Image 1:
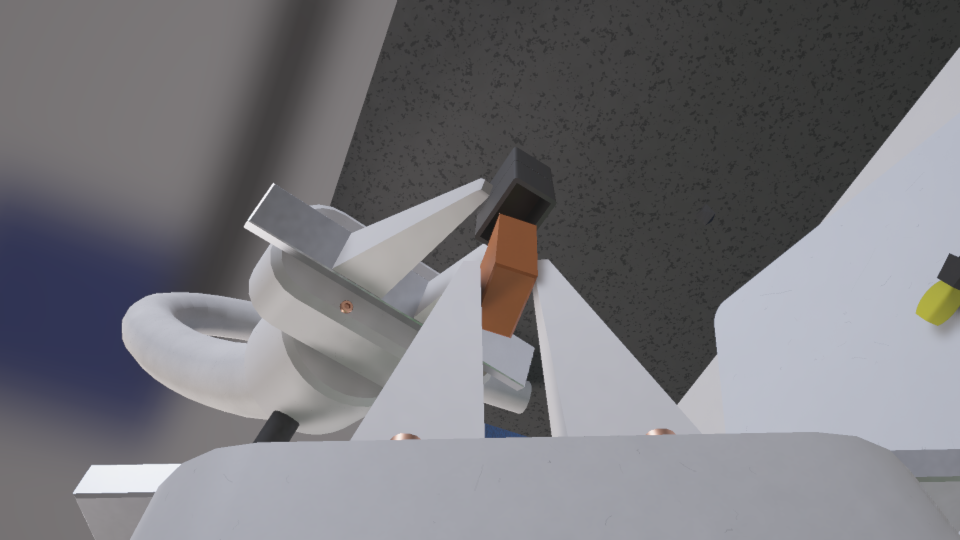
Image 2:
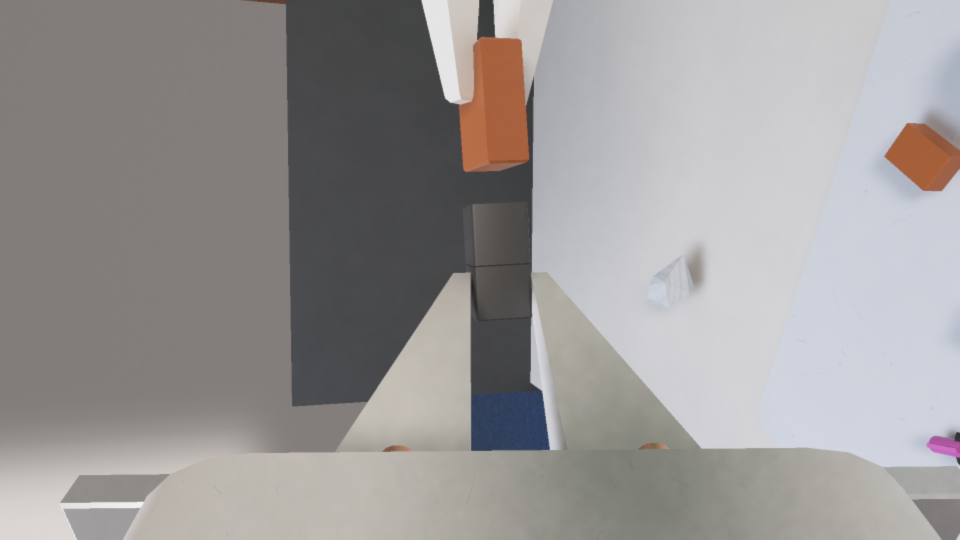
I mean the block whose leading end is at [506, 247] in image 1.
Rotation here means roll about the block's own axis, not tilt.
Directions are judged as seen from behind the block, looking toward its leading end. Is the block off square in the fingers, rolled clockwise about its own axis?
yes
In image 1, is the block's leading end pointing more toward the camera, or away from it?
away
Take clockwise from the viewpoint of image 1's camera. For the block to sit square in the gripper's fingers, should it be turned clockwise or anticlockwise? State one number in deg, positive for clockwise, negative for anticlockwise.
-19
